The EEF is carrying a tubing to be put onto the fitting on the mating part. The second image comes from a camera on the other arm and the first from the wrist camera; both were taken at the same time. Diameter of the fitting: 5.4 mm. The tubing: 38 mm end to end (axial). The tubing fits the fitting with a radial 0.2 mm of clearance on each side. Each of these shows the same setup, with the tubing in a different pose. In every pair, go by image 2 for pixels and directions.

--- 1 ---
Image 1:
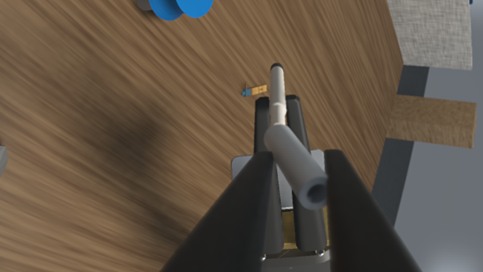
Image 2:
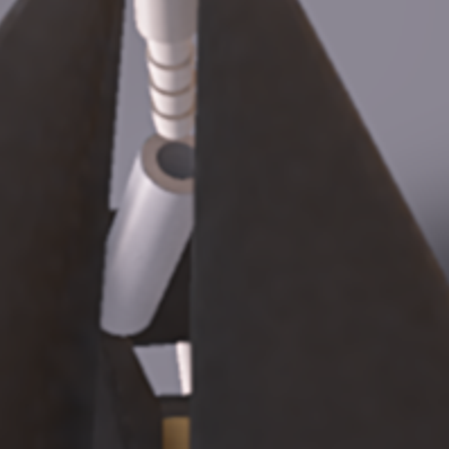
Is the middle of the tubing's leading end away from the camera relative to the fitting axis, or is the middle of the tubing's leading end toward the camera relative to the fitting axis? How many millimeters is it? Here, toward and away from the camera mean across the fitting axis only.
0.0 mm
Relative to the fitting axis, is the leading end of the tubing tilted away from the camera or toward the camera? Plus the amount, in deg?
0°
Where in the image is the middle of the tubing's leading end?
(178, 160)
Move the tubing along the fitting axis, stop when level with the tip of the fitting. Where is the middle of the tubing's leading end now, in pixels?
(176, 124)
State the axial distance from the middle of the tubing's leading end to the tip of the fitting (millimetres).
7.5 mm

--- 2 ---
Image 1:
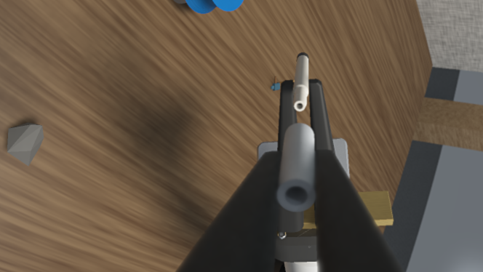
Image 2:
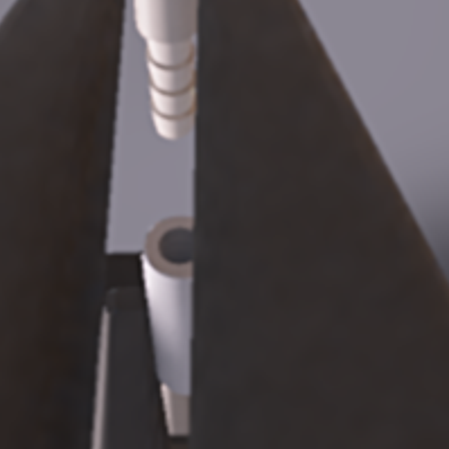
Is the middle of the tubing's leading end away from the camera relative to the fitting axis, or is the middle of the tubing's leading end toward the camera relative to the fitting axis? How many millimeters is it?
toward, 2.5 mm
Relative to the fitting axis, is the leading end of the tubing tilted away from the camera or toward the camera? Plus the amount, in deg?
0°
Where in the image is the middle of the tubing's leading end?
(179, 245)
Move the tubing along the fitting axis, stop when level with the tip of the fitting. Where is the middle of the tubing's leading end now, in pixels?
(172, 141)
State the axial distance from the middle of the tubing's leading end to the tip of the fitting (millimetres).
23.7 mm

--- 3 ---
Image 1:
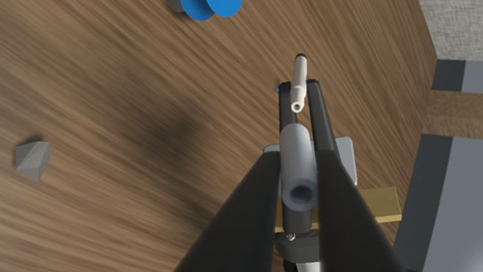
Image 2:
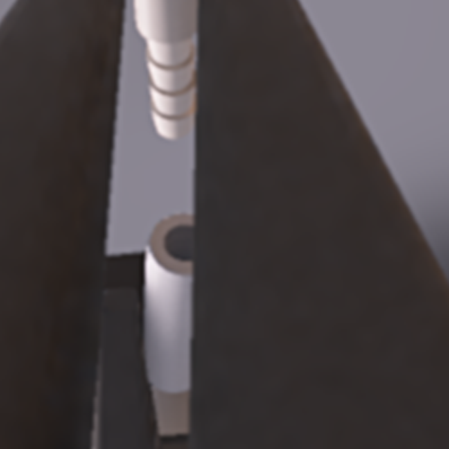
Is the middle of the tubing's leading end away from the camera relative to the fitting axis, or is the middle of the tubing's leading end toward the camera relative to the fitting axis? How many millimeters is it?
toward, 2.1 mm
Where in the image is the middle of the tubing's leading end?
(185, 242)
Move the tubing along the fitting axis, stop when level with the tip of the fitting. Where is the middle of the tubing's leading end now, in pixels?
(179, 138)
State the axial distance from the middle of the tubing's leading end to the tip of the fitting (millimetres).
23.6 mm

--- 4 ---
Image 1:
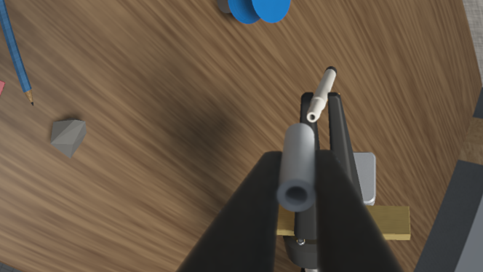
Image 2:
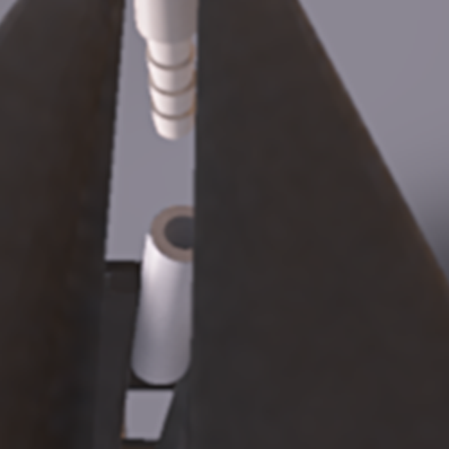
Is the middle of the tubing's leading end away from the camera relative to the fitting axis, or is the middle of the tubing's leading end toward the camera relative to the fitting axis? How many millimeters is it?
away, 3.5 mm
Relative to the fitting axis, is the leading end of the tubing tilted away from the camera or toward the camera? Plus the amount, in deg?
away, 2°
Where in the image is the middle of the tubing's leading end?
(184, 232)
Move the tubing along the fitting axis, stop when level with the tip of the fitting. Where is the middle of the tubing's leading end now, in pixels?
(176, 100)
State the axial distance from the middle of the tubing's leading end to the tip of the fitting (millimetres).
30.4 mm

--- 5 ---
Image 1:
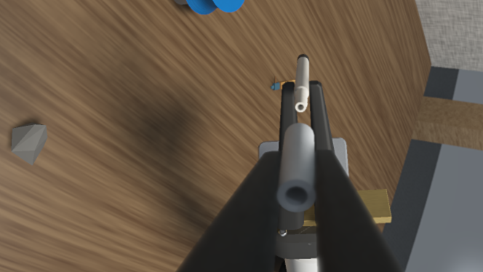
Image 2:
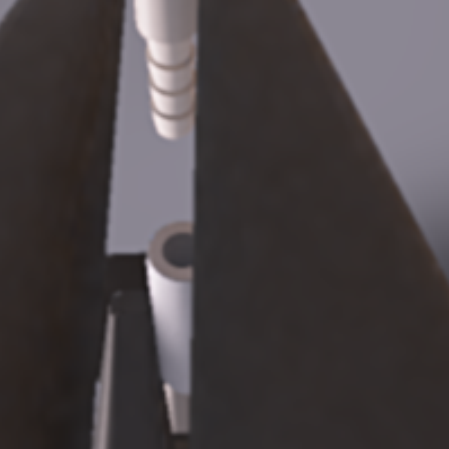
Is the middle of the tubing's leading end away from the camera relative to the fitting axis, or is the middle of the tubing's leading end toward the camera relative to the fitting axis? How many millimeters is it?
0.0 mm
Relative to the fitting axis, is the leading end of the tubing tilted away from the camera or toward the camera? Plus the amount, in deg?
0°
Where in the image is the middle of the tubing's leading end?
(182, 250)
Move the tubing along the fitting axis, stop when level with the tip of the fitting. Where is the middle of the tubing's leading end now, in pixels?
(174, 124)
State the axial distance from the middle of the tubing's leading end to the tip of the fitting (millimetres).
29.1 mm

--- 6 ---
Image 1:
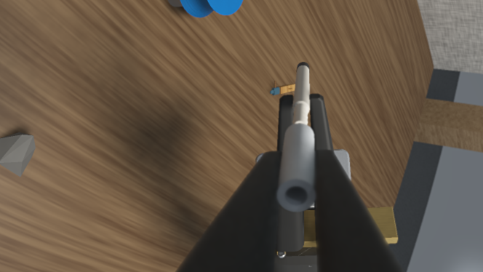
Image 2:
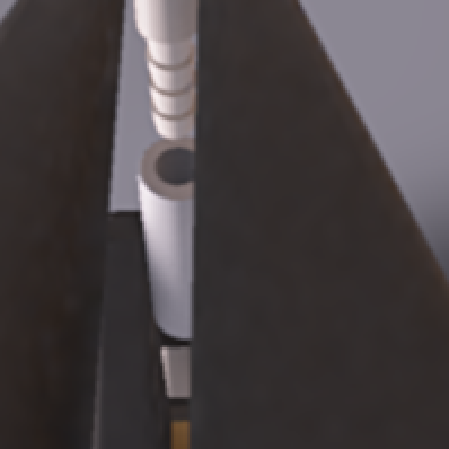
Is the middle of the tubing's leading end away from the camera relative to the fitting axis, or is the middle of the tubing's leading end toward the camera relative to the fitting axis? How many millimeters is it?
0.0 mm
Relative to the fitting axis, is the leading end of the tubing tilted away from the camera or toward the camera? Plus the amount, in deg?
0°
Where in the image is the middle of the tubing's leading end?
(177, 166)
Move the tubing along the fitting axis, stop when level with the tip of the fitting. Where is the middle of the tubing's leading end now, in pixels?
(175, 124)
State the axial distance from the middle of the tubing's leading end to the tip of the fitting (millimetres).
8.7 mm
